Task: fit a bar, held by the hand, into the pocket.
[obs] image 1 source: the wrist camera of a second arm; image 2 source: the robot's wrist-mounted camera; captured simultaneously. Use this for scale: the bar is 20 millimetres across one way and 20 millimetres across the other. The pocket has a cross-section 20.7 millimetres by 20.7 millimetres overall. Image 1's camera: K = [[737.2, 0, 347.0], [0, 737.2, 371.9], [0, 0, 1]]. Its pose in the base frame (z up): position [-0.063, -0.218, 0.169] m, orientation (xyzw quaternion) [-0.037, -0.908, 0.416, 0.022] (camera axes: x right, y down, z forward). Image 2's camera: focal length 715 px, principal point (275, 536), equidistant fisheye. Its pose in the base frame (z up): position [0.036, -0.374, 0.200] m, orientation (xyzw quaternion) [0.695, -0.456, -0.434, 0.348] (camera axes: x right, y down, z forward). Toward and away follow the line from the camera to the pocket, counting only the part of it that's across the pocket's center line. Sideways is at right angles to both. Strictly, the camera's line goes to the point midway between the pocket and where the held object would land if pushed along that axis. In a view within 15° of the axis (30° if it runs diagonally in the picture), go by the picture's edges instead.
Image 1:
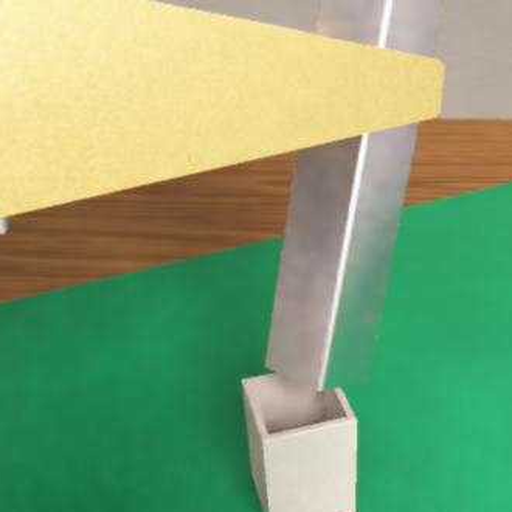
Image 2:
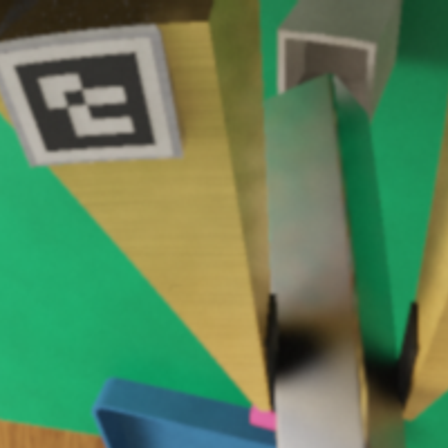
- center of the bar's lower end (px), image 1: (316, 372)
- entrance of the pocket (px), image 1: (297, 398)
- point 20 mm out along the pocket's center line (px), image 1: (294, 338)
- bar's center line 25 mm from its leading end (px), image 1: (333, 277)
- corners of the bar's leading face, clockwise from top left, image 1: (261, 365), (313, 356), (370, 380), (319, 392)
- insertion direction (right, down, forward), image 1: [-0.01, 0.76, 0.65]
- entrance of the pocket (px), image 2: (324, 77)
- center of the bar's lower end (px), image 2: (316, 109)
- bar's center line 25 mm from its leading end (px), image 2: (323, 187)
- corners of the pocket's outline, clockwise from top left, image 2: (284, 37), (368, 49), (363, 117), (285, 104)
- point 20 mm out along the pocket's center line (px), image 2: (304, 116)
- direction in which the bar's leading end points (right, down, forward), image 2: [-0.04, -0.99, 0.13]
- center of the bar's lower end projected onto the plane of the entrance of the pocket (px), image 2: (323, 94)
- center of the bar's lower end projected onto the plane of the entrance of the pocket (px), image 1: (317, 395)

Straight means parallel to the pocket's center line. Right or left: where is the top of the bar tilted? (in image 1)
right

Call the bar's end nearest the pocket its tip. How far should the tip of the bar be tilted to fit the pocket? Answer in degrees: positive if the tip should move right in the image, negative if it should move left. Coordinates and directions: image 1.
+11.2°

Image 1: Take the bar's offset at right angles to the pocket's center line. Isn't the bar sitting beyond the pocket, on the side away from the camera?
Yes

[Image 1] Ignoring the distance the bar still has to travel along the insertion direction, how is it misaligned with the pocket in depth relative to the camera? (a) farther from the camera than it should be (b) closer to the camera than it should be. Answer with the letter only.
a

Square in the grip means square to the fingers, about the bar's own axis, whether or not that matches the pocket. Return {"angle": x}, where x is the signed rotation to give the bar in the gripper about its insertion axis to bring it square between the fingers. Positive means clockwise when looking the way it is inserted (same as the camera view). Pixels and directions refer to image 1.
{"angle": 30.3}

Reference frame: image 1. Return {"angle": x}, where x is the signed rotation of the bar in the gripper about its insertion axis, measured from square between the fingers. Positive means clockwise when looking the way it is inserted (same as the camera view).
{"angle": -30.3}

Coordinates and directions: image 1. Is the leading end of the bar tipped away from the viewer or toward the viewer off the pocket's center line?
toward

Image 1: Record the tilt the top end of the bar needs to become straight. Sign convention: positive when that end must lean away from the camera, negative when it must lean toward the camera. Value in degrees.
-22.2°

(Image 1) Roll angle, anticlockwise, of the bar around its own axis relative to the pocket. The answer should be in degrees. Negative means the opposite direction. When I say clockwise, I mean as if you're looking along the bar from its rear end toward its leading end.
30.1

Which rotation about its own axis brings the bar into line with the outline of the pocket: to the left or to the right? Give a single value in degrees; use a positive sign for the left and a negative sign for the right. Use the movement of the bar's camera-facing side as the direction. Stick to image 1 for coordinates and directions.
30.1

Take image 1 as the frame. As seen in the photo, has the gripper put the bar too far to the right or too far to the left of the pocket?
It has put it too far to the right.

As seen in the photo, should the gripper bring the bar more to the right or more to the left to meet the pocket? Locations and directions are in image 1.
It should bring it more to the left.

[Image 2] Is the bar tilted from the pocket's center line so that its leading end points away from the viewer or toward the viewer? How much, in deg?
9.4° toward

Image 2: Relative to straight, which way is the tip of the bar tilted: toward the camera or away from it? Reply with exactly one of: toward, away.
toward
